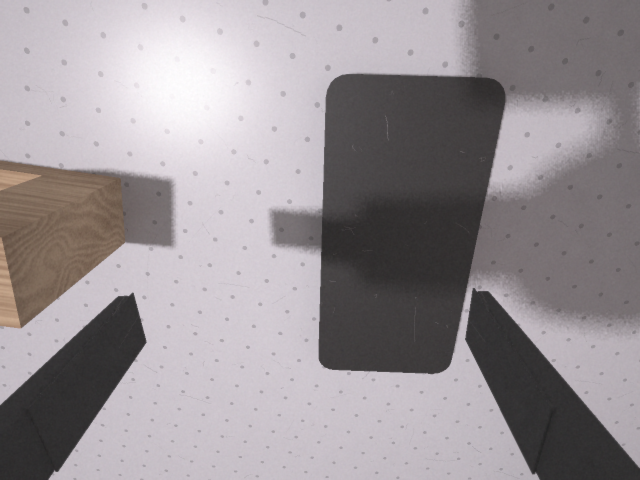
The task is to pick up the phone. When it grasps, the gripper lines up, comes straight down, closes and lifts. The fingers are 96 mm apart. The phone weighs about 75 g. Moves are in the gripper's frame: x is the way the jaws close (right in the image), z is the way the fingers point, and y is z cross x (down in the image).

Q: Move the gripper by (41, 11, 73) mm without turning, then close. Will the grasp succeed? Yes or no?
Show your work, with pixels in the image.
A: Open fingertips: (299, 246) and (502, 242)
Their height above the table: 5 mm
Way in: clear.
The fingers overlap it by 4 mm from their tips.
Width at the pads: 71 mm
Once gripped, the pads press on it head-on.
Weight: about 75 g
Center of mass: (396, 244), 0 mm horizontally from the middle of where it's gripped
The pads can hold that.
Answer: Yes

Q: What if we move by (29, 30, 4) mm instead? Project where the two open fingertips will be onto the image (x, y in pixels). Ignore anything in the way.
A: (251, 384) and (545, 383)

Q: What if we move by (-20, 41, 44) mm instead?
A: (161, 336) and (377, 334)
